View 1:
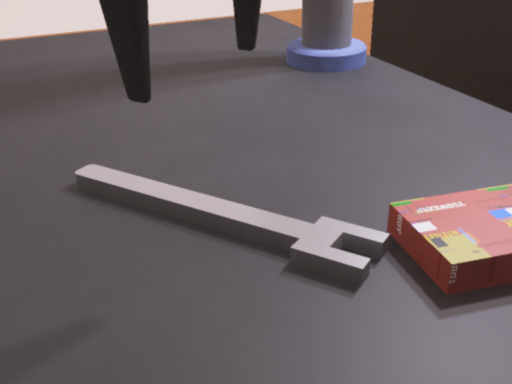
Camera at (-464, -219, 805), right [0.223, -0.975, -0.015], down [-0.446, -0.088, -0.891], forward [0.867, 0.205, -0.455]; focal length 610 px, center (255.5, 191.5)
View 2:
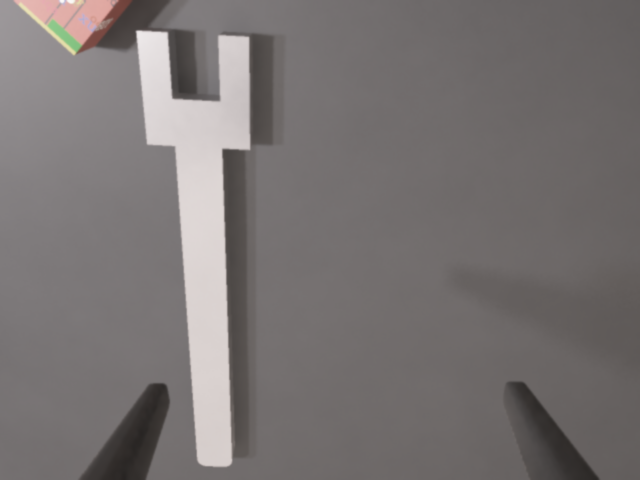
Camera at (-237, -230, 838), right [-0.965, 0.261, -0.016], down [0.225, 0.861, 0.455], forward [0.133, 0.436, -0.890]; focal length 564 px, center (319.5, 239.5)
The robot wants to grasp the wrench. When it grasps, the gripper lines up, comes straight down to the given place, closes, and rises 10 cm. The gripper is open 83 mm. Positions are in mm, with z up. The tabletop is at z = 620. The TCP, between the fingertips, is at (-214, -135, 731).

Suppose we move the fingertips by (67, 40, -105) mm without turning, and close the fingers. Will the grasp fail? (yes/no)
no
